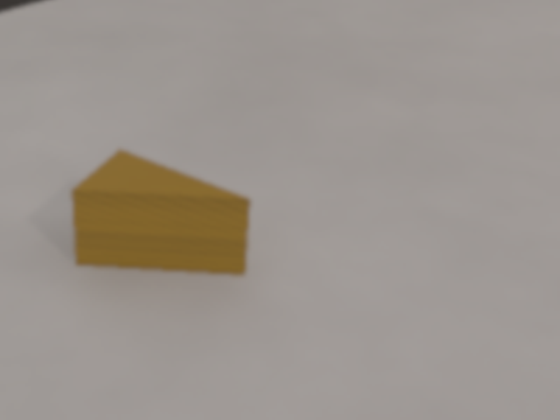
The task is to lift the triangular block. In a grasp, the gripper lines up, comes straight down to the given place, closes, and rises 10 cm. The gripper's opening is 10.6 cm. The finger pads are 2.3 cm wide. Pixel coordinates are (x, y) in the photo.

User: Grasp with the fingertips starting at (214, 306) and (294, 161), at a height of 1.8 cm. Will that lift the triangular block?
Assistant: Yes
